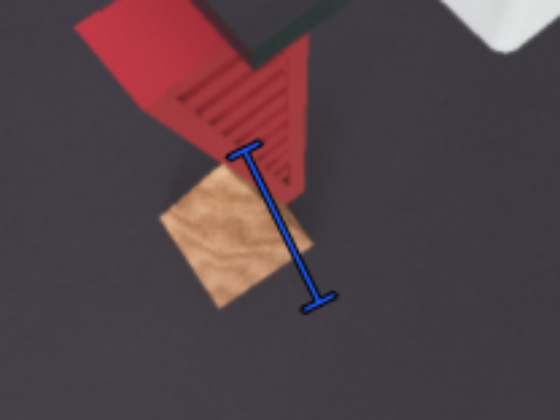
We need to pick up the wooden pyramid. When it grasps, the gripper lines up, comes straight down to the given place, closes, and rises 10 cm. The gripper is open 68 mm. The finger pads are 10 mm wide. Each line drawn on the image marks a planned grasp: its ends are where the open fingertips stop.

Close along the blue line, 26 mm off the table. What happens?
It's held firmly, and lifts cleanly.
